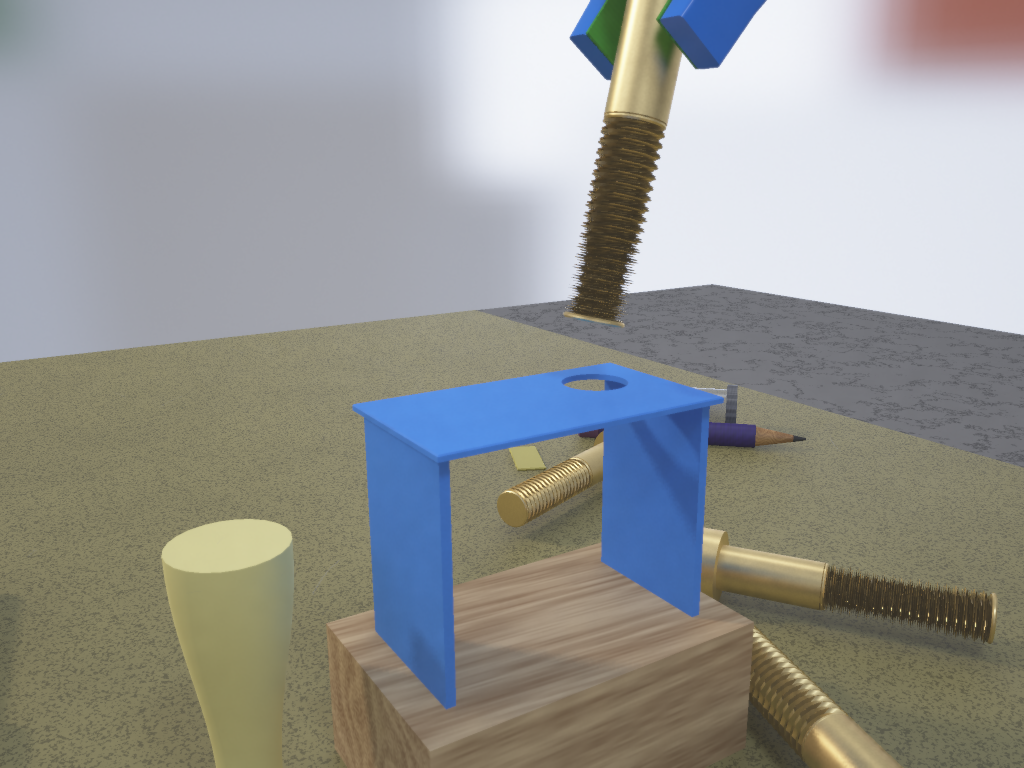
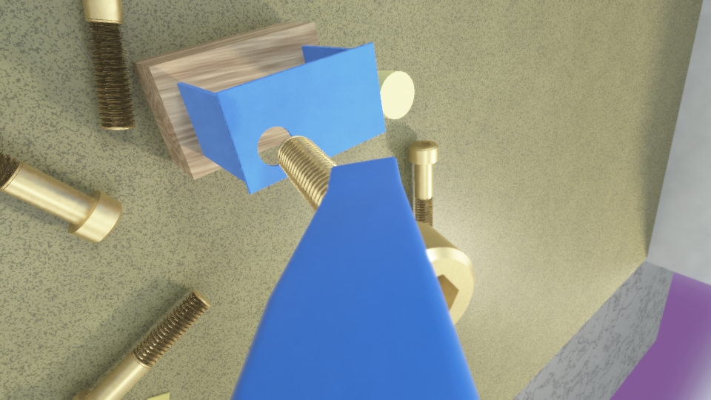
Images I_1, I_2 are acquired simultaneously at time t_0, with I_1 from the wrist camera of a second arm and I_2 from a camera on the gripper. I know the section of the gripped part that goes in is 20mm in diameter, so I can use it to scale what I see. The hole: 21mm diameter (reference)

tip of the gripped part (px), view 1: (593, 322)
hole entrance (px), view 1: (594, 382)
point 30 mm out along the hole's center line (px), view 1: (596, 287)
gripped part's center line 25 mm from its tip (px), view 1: (610, 241)
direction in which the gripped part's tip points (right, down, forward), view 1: [-0.19, 0.98, 0.11]
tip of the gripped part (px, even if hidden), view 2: (296, 154)
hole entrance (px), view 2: (276, 146)
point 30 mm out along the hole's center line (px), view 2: (306, 160)
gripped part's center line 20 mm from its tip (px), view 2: (309, 168)
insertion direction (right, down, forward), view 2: [-0.61, -0.30, 0.73]
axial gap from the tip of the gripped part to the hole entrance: 19.3 mm
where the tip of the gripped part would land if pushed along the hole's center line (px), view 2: (277, 145)
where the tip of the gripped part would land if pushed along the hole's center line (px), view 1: (592, 382)
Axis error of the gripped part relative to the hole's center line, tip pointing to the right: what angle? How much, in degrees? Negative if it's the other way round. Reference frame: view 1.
-11
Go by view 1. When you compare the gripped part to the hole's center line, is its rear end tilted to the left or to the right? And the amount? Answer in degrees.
11° right
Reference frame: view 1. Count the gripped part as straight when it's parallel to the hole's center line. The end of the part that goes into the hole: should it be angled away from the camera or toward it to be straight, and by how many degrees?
Away from the camera, 9°
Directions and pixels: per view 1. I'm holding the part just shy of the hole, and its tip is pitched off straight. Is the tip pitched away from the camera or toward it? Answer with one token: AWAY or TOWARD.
TOWARD
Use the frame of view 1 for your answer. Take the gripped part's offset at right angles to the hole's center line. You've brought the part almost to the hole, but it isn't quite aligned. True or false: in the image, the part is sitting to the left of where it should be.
True
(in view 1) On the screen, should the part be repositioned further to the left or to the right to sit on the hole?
It should be repositioned further to the right.
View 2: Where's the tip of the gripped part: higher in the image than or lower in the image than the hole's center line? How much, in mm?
0.6 mm higher
